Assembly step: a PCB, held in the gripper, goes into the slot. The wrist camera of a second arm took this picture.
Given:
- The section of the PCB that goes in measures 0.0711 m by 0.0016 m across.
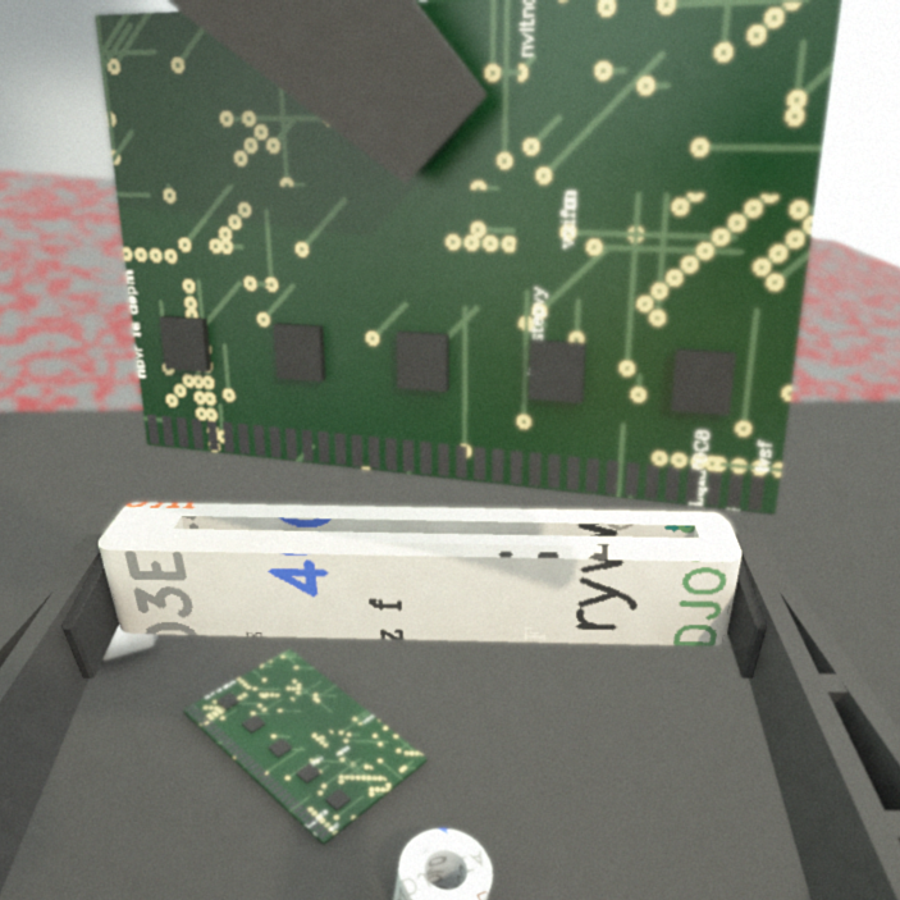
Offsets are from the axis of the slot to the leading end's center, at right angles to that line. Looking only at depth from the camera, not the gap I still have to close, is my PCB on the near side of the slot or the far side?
It's on the near side.

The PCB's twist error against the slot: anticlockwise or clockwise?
The twist error is clockwise.

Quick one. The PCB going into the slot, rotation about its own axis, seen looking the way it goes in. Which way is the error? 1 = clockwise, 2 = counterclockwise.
1

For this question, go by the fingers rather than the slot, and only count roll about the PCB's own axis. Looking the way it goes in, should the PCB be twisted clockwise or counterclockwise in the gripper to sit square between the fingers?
It should be twisted counterclockwise in the gripper.

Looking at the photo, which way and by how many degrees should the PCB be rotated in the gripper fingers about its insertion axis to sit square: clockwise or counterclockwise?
counterclockwise, 18°

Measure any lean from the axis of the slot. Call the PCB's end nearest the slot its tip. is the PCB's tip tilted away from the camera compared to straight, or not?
no
